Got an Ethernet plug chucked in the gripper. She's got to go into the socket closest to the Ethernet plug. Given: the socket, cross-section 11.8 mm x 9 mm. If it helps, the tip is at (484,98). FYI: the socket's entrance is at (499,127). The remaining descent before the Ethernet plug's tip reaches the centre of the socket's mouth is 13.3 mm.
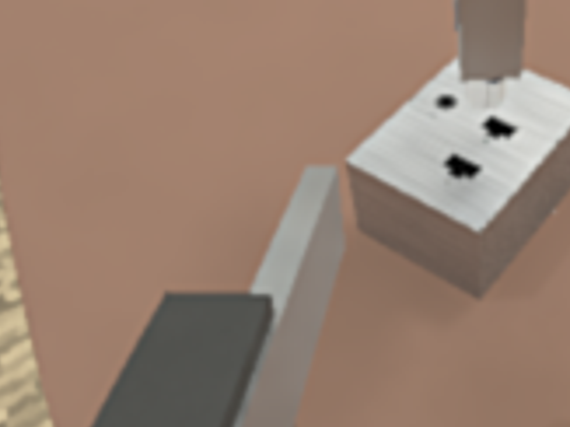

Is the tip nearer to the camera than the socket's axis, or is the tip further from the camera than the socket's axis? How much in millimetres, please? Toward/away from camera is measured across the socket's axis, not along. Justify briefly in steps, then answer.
Tip at (484,98), socket at (499,127)
Gap along the axis ≈ 13.3 mm
Pushed straight in, it lands at (484,127)
Its miss has a component of 0.3 px nearer to the camera
Scale that way ≈ 2.03 px/mm
Offset = 0.3 / 2.03 = 0.1 mm
Answer: 0.1 mm nearer

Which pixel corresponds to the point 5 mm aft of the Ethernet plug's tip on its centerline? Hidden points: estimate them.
(484,88)

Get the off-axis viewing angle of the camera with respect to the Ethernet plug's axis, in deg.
41

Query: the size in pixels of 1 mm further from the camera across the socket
2.0

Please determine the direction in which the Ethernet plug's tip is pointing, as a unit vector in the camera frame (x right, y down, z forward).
[-0.04, 0.54, 0.84]

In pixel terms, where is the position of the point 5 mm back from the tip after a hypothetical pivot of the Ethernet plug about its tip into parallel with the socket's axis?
(484,87)
